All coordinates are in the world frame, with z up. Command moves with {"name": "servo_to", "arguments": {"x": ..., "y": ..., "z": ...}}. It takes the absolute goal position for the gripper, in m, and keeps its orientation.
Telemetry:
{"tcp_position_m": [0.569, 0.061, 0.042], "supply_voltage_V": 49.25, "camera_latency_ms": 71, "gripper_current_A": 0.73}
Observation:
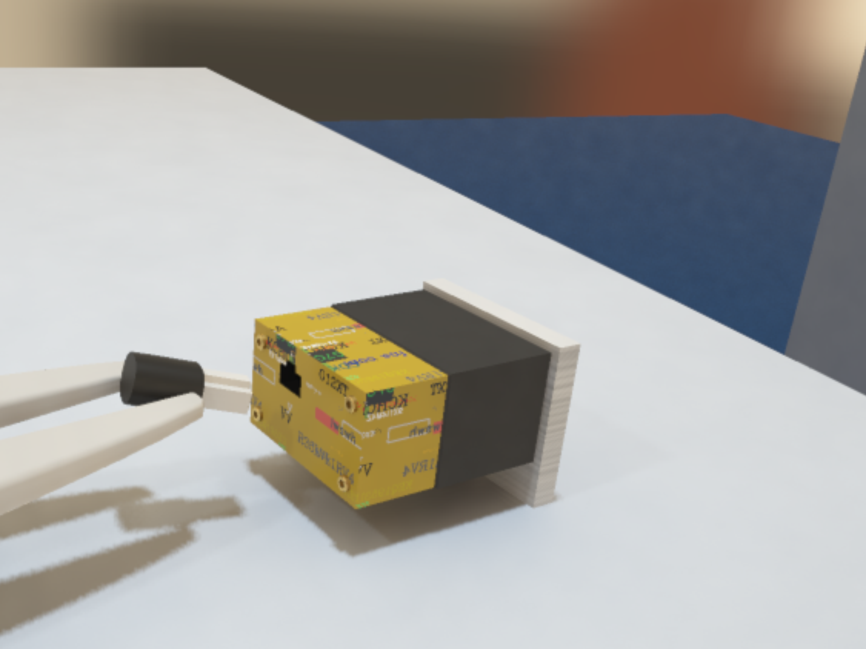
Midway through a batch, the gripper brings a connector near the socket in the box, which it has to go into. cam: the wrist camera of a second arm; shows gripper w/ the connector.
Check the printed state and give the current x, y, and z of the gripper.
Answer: [0.569, 0.061, 0.042]

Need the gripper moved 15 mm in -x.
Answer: {"name": "servo_to", "arguments": {"x": 0.554, "y": 0.061, "z": 0.042}}
